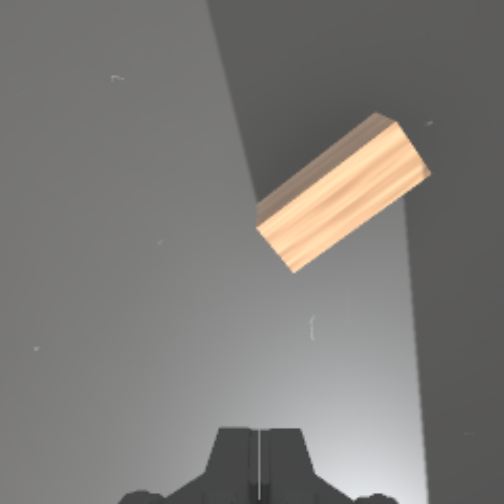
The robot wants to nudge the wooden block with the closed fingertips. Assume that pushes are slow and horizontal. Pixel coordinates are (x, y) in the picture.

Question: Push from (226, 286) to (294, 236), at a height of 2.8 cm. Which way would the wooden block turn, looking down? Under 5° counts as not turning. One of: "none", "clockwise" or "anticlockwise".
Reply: none
